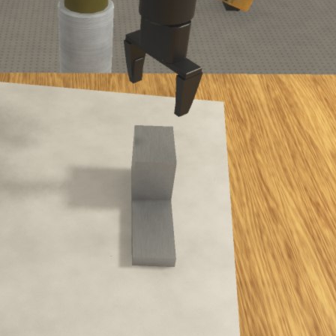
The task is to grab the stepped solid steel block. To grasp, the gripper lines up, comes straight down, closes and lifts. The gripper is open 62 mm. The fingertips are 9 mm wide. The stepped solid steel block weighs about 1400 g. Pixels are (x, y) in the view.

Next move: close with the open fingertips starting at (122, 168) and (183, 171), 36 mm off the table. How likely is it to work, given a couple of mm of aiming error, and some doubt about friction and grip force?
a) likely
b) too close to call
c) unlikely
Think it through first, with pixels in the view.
Way in: clear.
The fingers overlap it by 26 mm from their tips.
Width at the pads: 39 mm
Once gripped, the pads press on it head-on.
Weight: about 1400 g
Center of mass: (152, 179), 3 mm horizontally from the middle of where it's gripped
The pads can hold that.
Answer: a
